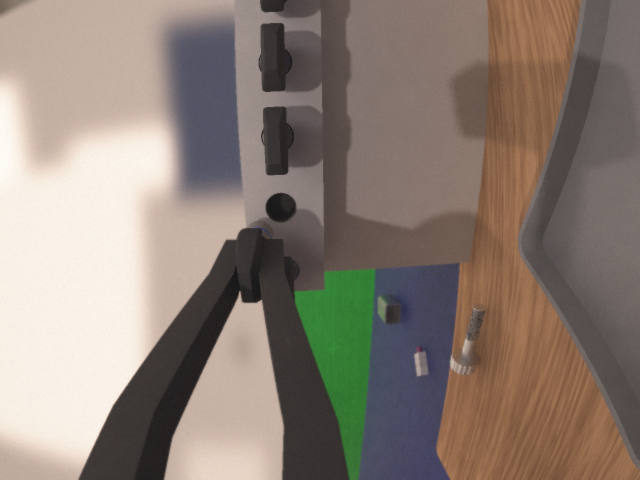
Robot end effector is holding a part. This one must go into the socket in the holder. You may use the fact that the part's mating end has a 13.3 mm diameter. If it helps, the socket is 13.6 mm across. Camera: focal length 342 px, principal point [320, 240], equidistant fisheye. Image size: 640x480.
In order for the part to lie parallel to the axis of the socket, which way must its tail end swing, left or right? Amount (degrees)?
1 degree right
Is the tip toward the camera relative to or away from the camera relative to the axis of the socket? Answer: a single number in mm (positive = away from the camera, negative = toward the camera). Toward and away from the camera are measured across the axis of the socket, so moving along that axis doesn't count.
12.7
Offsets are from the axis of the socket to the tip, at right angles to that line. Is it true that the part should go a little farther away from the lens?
No
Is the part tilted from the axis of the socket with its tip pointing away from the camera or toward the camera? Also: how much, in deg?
5 degrees toward
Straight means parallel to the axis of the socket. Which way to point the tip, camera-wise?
Away from the camera.
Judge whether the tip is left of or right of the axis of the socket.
left
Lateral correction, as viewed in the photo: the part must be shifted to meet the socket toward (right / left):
Right
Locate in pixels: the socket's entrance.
[281, 207]
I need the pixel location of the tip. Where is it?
[259, 232]
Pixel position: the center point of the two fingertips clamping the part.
[255, 251]
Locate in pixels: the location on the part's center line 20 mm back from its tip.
[254, 253]
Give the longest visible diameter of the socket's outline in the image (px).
28
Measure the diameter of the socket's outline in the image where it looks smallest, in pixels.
27
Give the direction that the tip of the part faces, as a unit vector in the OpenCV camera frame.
[-0.04, -0.46, 0.89]
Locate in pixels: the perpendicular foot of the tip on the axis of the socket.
[280, 210]
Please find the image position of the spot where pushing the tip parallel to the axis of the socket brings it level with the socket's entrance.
[260, 229]
